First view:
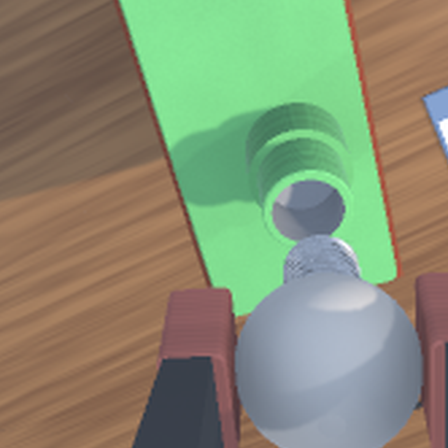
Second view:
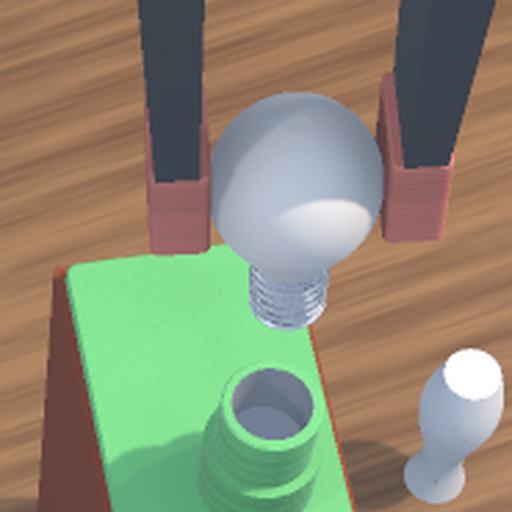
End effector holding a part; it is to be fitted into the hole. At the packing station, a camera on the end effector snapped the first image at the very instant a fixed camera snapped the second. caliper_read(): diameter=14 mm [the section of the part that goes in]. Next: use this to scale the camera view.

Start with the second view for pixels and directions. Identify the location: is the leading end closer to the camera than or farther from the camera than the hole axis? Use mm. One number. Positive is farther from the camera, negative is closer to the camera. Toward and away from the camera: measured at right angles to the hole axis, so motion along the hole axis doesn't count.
4.7

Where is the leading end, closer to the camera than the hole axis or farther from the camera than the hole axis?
farther

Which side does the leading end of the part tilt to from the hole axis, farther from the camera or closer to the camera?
closer

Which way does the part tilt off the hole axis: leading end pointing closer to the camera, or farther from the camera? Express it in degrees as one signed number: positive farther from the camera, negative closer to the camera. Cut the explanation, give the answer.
-3

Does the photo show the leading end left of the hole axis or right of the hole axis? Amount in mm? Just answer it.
left, 1.7 mm

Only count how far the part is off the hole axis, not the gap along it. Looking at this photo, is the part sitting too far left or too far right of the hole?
It's sitting too far left.

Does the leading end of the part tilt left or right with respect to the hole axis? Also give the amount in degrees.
right, 6 degrees
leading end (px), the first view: (320, 266)
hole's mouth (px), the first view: (308, 211)
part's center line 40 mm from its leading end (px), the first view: (330, 400)
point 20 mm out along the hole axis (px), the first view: (319, 265)
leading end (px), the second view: (287, 300)
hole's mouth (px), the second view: (272, 404)
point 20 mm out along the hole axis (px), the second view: (286, 347)
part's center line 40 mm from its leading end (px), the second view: (297, 149)
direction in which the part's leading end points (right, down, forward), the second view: [0.06, 0.42, 0.91]
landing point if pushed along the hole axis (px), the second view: (268, 381)
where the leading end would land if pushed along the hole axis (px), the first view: (304, 191)
